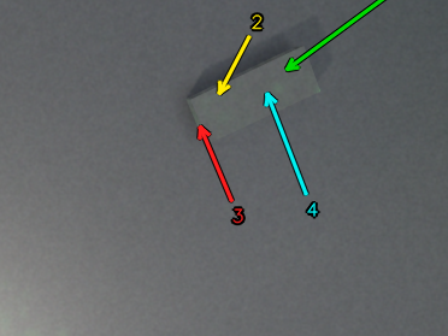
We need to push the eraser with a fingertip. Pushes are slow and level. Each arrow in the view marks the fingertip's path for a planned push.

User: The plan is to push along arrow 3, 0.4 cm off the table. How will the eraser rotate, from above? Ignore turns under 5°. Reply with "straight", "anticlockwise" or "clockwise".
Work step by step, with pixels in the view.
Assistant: The push goes from [231, 200] to [200, 127].
In the view, it goes mostly up.
The center of mass is at [251, 95].
The push's line passes left of the center of mass.
Pushing up, left of the center of mass, turns it clockwise.
Answer: clockwise
